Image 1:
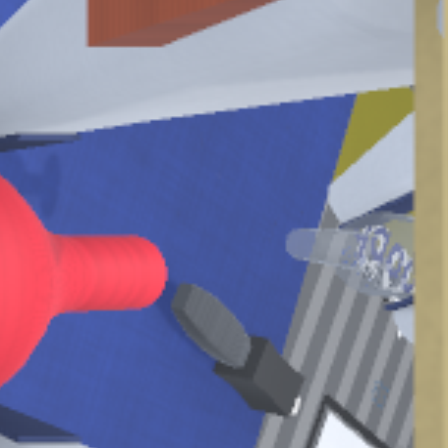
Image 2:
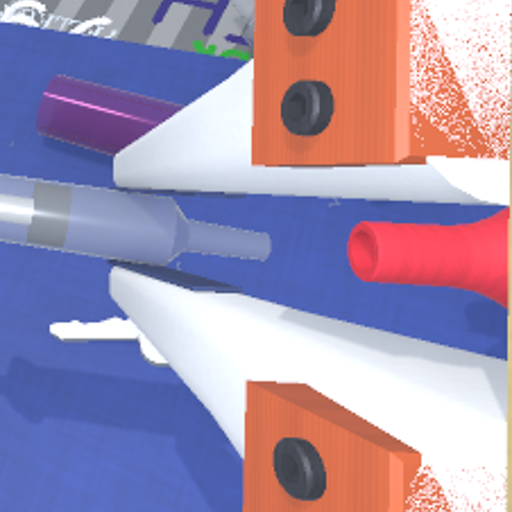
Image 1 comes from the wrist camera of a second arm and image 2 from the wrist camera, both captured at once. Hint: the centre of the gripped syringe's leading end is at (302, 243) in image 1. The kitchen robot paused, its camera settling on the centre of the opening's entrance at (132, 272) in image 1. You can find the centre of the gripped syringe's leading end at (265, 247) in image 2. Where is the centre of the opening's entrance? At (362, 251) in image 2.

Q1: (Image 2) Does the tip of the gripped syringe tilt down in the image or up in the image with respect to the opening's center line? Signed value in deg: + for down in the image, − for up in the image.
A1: 6
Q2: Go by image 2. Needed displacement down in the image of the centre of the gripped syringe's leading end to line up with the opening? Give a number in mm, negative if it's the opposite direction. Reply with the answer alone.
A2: -0.3
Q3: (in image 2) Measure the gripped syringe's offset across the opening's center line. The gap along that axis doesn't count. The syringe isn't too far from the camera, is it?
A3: No, it isn't.
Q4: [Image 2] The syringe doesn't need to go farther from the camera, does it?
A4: Yes, it does.
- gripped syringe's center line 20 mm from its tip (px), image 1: (397, 256)
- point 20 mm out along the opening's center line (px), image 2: (240, 244)
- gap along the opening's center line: 20.0 mm
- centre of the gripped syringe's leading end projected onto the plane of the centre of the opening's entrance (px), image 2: (399, 254)
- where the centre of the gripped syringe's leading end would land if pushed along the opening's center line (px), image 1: (201, 244)
